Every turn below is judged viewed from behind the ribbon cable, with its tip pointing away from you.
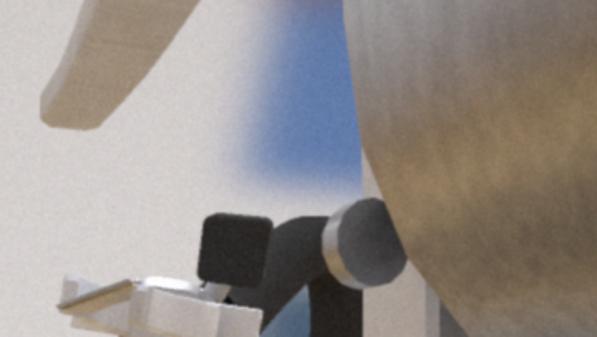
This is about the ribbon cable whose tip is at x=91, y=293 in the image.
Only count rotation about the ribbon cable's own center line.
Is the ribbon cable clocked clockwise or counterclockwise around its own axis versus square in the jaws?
Clockwise
